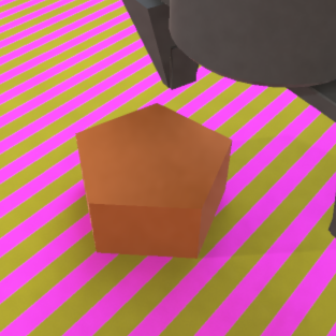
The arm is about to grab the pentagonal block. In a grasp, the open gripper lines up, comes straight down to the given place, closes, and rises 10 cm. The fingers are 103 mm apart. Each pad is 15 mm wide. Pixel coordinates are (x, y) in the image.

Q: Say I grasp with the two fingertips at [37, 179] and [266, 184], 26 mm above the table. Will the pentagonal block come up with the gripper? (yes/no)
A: yes
